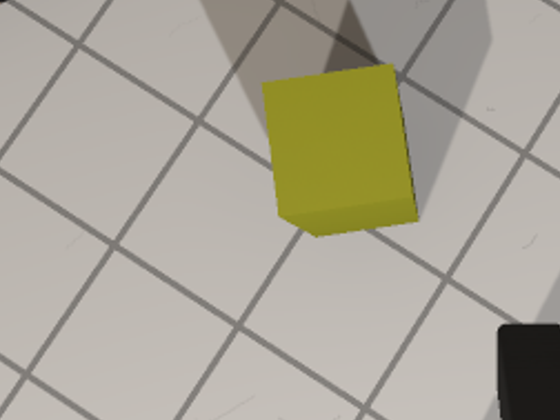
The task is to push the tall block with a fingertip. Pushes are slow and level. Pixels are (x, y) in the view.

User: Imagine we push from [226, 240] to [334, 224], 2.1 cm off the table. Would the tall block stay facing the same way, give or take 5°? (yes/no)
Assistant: no
